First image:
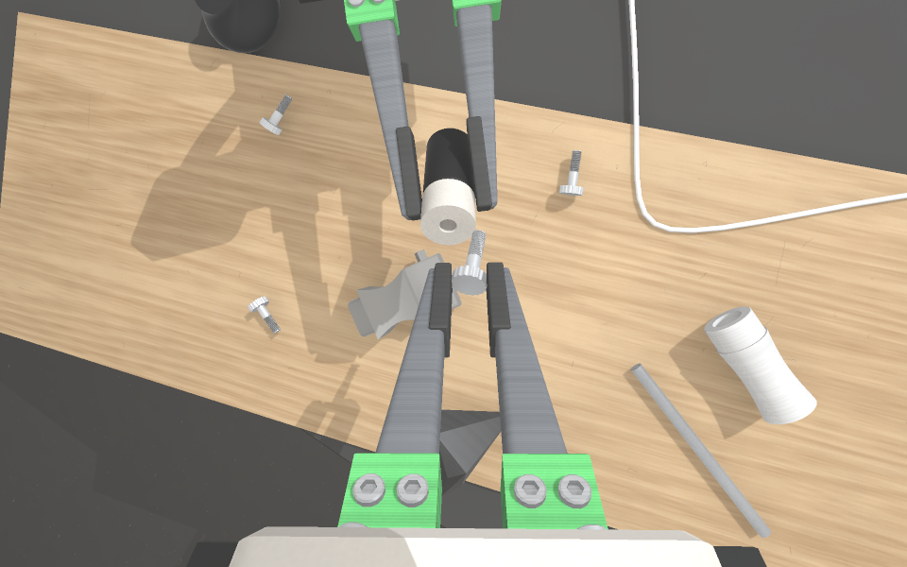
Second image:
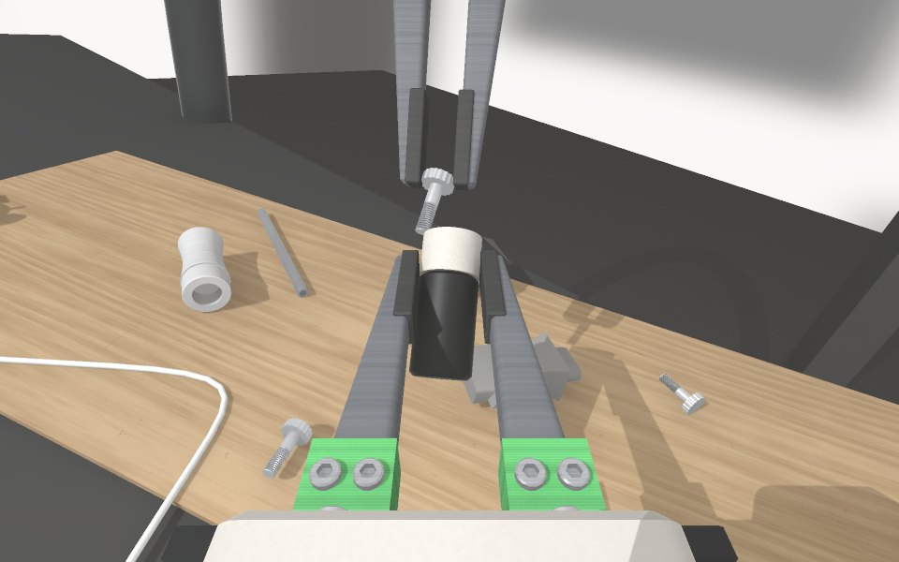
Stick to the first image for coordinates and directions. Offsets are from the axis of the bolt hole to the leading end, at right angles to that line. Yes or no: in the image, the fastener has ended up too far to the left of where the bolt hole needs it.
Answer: No

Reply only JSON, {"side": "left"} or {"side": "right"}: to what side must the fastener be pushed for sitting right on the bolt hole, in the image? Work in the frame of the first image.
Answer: {"side": "left"}

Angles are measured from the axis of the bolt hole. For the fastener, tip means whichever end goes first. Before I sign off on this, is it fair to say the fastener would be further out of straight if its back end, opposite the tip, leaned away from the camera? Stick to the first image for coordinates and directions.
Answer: Yes

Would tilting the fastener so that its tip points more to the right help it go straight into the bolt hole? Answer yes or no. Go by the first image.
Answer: no

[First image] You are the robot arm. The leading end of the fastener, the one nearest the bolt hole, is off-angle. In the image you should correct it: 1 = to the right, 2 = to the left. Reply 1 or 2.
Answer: 2

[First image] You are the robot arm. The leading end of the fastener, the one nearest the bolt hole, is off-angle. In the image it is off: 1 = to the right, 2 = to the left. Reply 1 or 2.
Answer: 1

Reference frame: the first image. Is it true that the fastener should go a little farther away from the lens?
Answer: No

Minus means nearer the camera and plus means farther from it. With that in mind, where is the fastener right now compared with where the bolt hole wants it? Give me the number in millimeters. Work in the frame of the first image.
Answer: +2.0 mm
